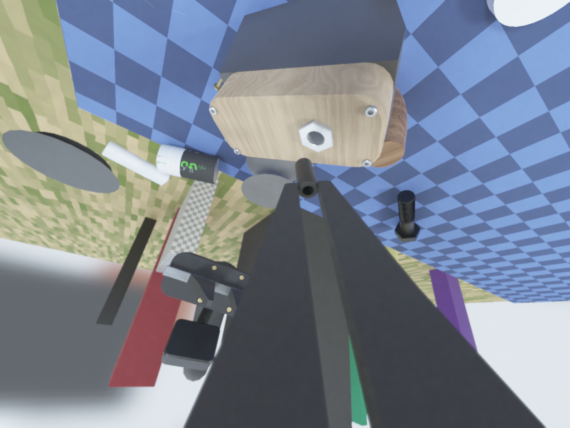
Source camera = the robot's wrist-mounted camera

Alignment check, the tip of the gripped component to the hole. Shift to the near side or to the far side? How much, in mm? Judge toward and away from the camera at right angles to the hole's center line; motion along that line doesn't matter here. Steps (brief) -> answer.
Tip at [303, 165], hole at [315, 138]
Gap along the axis ≈ 12.9 mm
Pushed straight in, it lands at [312, 144]
Its miss has a component of 6.2 px to the far side
Scale that way ≈ 1.61 px/mm
Offset = 6.2 / 1.61 = 3.9 mm
Answer: near side, 3.9 mm
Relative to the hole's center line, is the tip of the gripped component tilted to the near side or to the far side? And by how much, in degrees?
far side, 28°
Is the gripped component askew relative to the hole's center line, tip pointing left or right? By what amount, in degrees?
left, 16°
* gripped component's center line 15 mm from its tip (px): [307, 185]
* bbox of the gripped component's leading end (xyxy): [294, 157, 312, 173]
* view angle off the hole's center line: 46°
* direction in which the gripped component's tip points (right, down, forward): [-0.03, -0.66, 0.75]
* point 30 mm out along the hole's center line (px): [293, 194]
